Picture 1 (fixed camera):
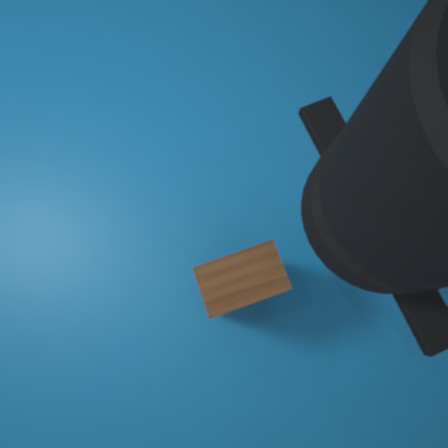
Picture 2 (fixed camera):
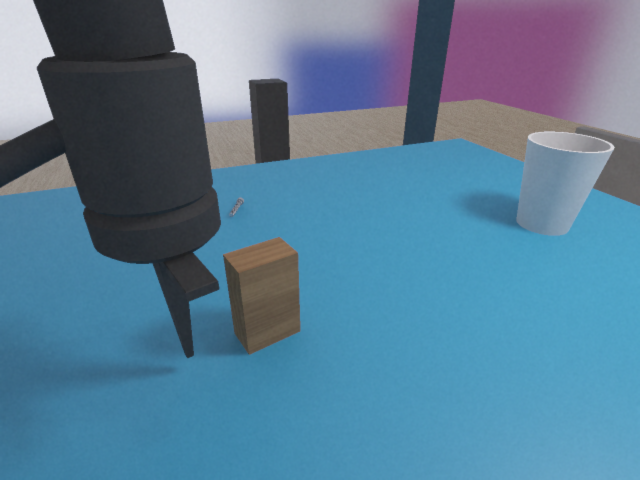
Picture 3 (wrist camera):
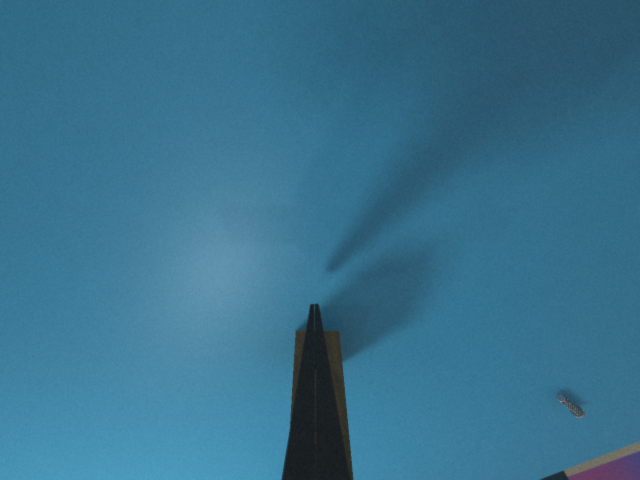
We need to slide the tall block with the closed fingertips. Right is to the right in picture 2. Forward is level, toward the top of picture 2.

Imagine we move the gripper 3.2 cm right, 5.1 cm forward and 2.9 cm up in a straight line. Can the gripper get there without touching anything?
No
